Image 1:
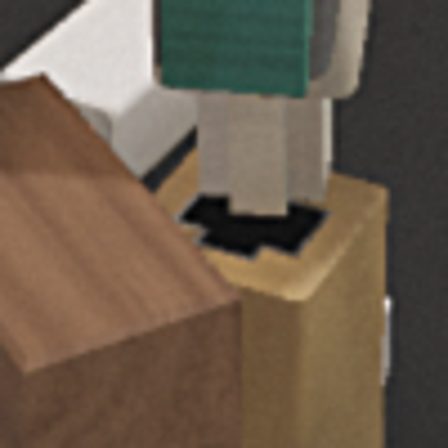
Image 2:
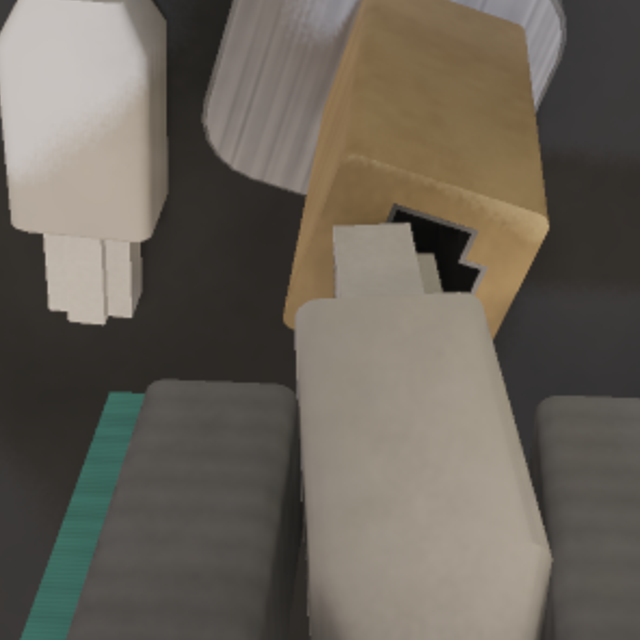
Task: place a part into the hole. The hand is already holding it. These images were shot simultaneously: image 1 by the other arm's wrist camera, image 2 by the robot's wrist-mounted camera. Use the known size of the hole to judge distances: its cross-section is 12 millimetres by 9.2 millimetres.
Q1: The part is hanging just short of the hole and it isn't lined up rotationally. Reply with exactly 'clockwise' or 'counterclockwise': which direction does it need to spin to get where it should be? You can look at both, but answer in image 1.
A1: clockwise
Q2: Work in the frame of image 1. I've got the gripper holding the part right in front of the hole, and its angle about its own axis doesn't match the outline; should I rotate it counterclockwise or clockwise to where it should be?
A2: Rotate it 18.5° clockwise.
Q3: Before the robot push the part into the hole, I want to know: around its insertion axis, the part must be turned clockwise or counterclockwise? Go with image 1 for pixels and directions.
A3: Clockwise
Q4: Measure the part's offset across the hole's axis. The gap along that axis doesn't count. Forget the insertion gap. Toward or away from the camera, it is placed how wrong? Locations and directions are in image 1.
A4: Too far away from the camera
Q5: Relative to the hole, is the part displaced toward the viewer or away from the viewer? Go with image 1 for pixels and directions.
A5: Away from the viewer
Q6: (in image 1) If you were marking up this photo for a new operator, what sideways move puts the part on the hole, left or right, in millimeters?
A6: Left, 1.3 mm
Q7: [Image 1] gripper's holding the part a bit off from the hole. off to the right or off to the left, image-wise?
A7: to the right
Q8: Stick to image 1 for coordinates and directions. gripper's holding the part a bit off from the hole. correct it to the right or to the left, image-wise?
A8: to the left
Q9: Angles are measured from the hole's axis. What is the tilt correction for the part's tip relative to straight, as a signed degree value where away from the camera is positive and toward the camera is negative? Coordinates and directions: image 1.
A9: -8.0°
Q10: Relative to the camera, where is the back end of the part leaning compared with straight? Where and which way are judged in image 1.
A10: Toward the camera
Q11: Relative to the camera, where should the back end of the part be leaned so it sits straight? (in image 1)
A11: Away from the camera
